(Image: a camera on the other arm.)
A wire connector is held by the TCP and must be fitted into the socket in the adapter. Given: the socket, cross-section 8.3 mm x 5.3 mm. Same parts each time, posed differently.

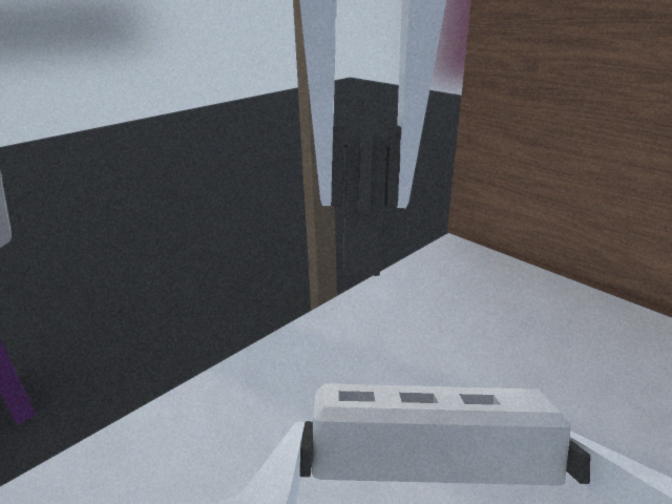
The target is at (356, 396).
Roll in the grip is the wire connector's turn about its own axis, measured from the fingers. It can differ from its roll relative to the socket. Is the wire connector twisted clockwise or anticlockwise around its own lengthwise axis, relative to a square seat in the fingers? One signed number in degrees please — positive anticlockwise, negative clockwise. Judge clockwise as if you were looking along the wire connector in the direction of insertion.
0

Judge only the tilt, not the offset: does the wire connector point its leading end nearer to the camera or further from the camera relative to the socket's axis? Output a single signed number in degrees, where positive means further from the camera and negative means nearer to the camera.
0

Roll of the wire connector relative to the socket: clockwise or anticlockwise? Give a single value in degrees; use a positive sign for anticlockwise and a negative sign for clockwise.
0
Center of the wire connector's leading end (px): (361, 273)
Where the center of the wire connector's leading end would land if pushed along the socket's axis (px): (356, 396)
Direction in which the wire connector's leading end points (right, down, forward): [-0.03, 0.99, 0.15]

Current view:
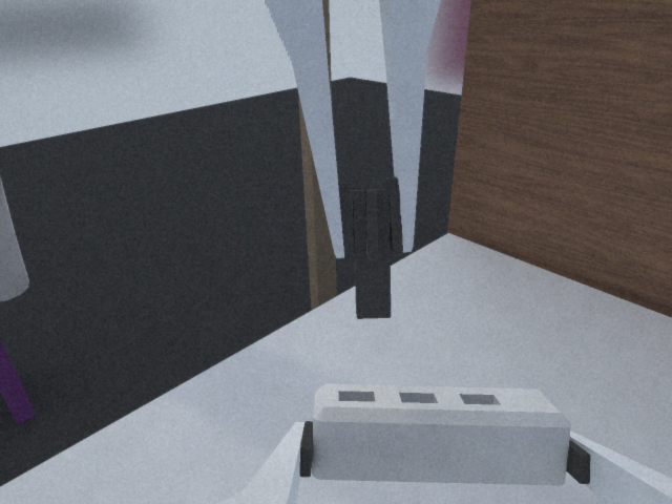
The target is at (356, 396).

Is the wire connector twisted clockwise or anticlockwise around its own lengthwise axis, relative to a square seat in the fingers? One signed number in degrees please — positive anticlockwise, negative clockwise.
0

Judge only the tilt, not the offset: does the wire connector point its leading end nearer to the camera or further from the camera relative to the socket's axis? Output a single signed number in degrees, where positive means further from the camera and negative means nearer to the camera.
0

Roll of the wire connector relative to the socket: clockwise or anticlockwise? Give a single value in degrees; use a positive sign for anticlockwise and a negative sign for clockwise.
0
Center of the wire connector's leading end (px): (373, 315)
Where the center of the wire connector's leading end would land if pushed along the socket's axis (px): (370, 387)
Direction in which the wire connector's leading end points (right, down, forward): [0.04, 0.99, 0.15]

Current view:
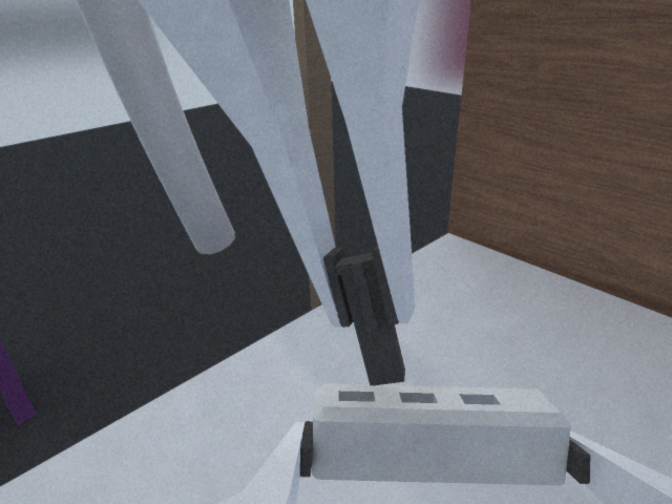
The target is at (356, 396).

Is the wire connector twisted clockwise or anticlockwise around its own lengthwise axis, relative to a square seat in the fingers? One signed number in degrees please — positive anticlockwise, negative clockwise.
13

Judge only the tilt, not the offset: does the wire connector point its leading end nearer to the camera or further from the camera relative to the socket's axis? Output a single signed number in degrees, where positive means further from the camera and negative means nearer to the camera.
8

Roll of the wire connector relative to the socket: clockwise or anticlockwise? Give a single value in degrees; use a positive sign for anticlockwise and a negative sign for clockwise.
-10
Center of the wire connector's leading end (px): (388, 378)
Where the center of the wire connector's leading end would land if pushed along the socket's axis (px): (387, 397)
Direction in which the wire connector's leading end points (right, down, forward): [0.24, 0.94, 0.25]

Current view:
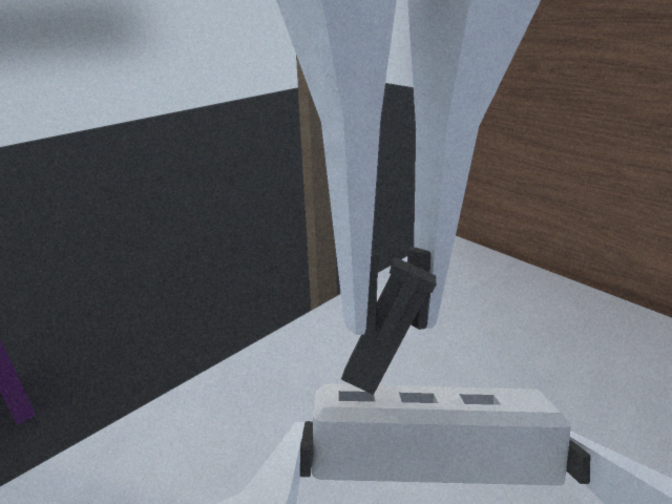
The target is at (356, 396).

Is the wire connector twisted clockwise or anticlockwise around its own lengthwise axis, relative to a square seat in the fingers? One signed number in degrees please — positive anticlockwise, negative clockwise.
-32

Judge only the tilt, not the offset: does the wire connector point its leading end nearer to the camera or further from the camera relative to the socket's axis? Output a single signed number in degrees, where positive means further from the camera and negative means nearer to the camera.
12

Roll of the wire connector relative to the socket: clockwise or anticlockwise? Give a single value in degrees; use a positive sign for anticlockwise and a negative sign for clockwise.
-9
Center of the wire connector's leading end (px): (358, 381)
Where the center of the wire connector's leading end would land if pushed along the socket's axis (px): (357, 400)
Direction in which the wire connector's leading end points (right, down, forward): [-0.38, 0.86, 0.34]

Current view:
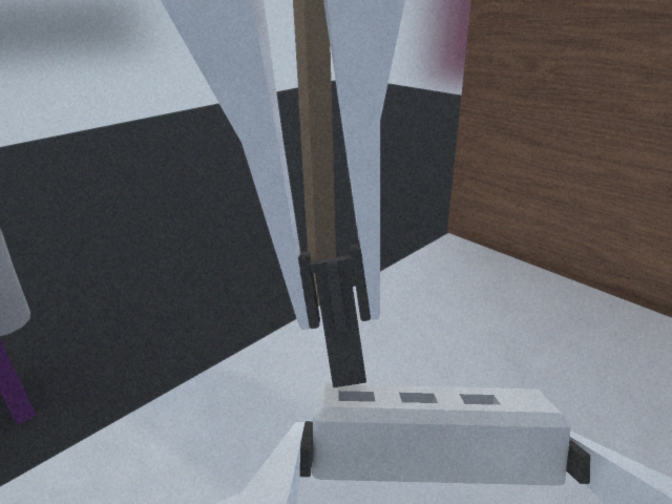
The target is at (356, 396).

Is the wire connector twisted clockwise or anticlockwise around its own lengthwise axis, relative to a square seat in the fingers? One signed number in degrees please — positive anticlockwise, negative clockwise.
2

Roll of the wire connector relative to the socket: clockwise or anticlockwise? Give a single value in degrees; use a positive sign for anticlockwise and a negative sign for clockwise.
2
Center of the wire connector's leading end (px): (349, 381)
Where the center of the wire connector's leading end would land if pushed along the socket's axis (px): (349, 390)
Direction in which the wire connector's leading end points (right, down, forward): [0.15, 0.98, 0.15]

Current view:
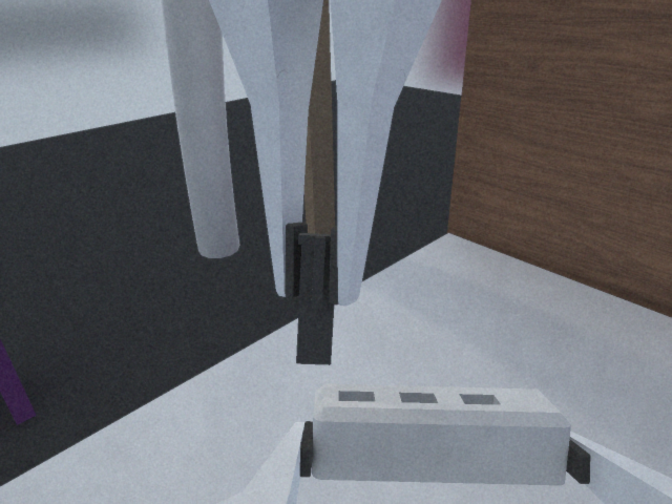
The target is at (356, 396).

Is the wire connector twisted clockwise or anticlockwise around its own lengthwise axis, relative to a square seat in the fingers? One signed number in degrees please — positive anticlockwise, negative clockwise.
30

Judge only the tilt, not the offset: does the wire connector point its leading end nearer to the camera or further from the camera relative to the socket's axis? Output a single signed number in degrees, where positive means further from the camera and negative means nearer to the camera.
-1

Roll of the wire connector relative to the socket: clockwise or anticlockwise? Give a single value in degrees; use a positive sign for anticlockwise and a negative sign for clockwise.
2
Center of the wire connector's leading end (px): (313, 361)
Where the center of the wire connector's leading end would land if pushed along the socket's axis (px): (312, 391)
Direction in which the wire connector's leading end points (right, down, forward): [-0.06, 0.99, 0.12]
